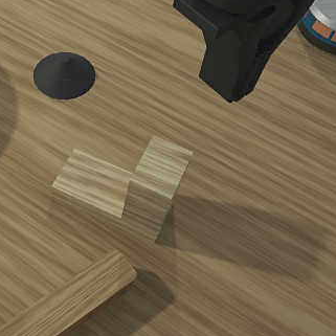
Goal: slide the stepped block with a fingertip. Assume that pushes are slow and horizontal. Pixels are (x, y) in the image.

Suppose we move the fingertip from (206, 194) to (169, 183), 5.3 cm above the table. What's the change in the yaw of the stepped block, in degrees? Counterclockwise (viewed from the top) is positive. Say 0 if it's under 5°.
0
